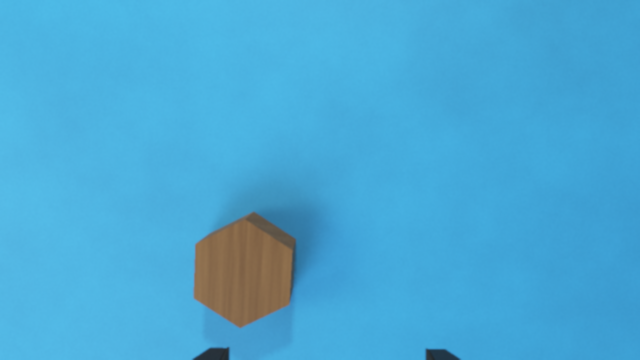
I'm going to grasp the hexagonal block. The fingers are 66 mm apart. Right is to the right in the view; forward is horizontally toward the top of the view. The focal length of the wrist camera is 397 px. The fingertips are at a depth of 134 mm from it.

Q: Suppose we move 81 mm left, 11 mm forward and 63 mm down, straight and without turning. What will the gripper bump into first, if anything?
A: The hexagonal block

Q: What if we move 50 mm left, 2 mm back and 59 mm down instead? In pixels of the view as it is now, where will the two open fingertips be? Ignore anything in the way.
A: (157, 294) and (292, 295)
